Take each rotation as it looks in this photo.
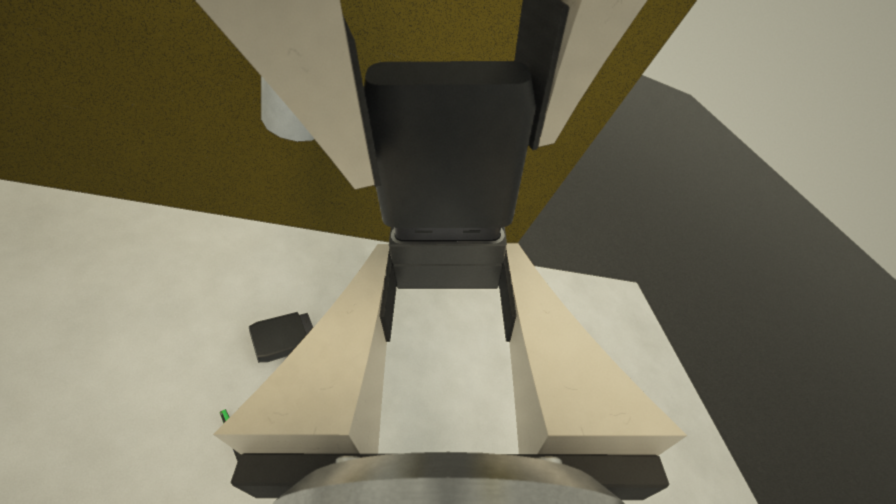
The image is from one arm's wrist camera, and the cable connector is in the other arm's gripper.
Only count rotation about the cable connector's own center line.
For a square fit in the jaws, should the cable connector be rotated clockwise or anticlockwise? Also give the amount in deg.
Anticlockwise, 20 degrees
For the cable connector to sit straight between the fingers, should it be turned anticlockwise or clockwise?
Anticlockwise
